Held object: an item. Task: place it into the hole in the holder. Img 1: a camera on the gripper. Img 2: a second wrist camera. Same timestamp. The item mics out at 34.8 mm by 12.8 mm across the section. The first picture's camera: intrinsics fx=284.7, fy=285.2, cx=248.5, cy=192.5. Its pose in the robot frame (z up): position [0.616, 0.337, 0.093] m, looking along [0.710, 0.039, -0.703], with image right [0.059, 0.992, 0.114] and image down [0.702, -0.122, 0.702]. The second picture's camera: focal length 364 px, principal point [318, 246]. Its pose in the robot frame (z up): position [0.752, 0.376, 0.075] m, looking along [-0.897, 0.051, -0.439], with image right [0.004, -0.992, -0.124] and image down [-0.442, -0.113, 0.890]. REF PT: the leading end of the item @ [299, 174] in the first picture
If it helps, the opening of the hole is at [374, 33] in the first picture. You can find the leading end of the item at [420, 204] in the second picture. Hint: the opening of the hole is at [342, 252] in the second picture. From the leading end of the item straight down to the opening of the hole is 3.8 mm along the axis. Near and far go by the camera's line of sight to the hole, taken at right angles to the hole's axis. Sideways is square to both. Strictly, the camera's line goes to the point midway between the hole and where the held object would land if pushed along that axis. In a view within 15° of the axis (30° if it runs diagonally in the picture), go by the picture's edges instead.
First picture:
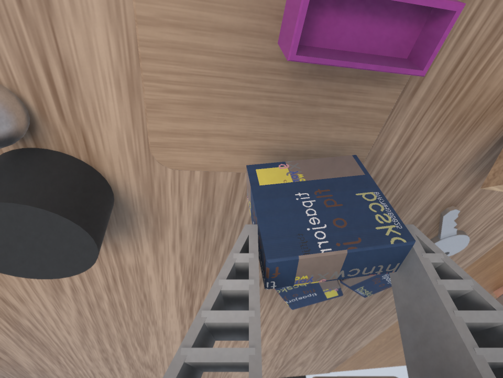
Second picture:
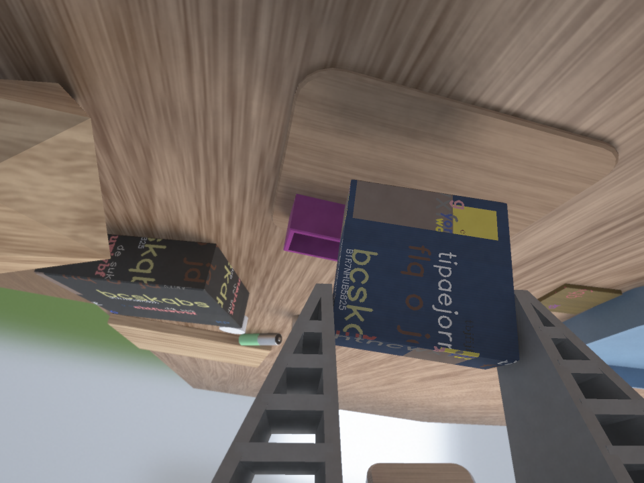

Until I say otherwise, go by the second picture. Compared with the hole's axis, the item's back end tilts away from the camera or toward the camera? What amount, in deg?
1.1° away
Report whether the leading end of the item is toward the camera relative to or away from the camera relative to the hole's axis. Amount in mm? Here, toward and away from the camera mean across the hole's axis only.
37 mm toward
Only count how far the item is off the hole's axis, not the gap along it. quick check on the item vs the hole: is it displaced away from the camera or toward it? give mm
toward the camera, 37 mm
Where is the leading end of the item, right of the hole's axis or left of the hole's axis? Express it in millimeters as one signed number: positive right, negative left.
21
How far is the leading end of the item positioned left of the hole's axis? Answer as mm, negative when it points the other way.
-21
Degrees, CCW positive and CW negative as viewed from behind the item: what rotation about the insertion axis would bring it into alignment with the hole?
-9.1°
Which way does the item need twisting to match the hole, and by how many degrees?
Clockwise, 9.1°
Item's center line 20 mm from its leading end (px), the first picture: [318, 221]
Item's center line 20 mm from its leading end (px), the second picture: [417, 283]
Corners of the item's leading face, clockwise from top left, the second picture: [353, 179], [503, 202], [479, 227], [347, 206]
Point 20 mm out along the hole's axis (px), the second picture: [336, 309]
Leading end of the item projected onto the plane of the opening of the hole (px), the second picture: [420, 191]
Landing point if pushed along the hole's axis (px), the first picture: [296, 167]
